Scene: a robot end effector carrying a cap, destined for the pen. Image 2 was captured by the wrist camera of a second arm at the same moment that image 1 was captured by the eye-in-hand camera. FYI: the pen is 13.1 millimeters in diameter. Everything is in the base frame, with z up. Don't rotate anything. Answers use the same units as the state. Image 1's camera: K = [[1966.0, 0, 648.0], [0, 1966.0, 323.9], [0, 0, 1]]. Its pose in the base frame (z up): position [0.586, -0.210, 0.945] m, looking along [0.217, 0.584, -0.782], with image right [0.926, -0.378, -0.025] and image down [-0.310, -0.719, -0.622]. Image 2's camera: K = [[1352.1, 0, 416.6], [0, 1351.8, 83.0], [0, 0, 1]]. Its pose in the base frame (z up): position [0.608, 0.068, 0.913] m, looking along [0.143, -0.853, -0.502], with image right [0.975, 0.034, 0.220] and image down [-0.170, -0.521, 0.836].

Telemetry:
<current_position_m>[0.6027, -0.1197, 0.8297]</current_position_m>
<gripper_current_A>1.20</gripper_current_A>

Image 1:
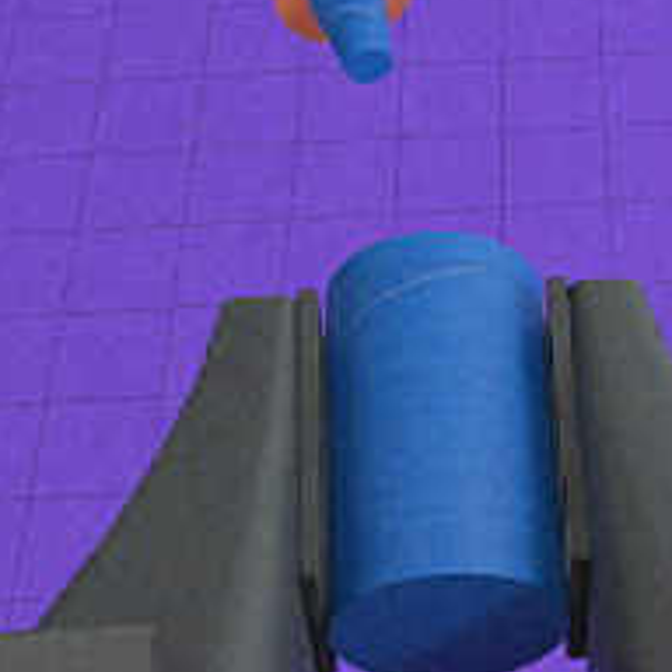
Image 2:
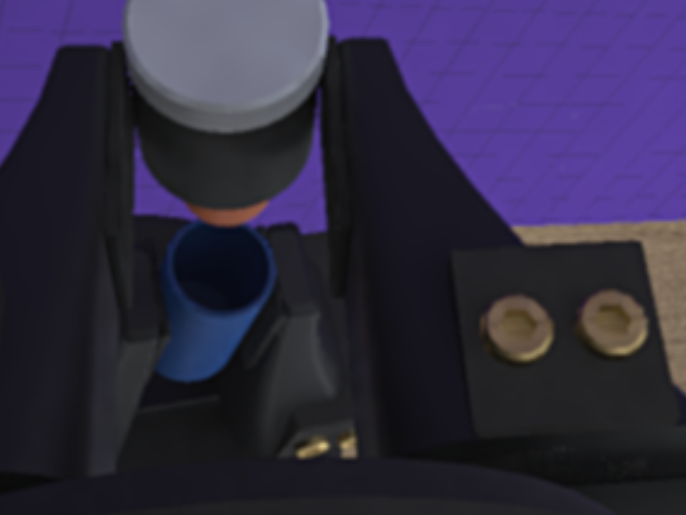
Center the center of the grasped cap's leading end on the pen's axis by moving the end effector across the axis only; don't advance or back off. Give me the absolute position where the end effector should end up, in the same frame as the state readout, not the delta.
[0.6032, -0.1198, 0.8314]
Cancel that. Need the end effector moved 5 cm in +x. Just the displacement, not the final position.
[0.0500, 0.0000, 0.0000]
